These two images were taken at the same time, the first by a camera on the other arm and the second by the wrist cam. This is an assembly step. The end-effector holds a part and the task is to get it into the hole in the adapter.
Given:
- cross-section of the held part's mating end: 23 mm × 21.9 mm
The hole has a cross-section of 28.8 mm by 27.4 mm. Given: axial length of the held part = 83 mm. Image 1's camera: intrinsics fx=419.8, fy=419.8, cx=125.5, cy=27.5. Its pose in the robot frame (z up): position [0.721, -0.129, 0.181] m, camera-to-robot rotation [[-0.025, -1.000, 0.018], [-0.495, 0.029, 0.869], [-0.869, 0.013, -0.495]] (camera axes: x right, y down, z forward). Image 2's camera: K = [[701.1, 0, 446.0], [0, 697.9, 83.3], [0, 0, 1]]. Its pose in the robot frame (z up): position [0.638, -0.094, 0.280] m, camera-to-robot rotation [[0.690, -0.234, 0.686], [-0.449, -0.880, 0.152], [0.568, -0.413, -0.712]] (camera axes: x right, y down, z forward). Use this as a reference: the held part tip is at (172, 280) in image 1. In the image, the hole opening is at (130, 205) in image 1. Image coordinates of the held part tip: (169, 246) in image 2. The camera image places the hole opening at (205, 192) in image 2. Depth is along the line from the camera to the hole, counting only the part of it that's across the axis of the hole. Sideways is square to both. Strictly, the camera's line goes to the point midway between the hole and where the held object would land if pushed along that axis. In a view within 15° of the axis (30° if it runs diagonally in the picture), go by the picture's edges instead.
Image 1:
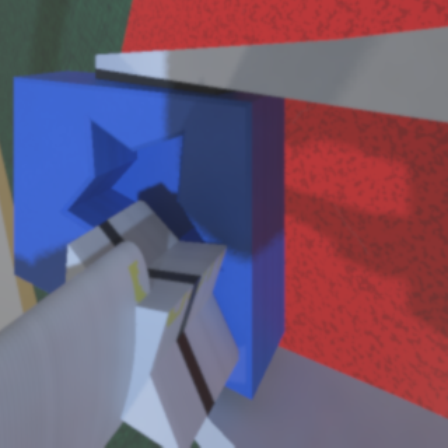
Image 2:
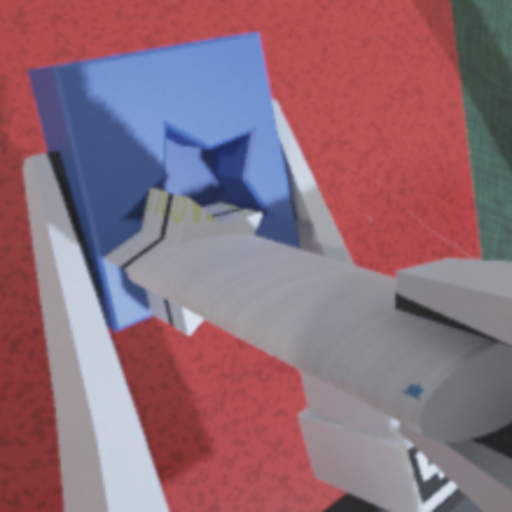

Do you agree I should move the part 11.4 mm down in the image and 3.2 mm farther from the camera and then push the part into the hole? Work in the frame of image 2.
Not yet. That move goes the wrong way. Turn the part 12° counterclockwise, as seen from its rear end. Shift the part 11.4 mm up in the image and 3.2 mm farther from the camera. Then guide it straight in.
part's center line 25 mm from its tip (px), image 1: (47, 407)
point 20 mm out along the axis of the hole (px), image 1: (33, 262)
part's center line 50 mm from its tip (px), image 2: (322, 306)
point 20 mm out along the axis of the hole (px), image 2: (258, 203)
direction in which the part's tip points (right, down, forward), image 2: [-0.70, 0.00, 0.72]
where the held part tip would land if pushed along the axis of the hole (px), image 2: (168, 246)
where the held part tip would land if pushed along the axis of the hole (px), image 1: (173, 279)

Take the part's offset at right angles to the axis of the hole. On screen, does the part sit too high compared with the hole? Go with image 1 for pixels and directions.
No
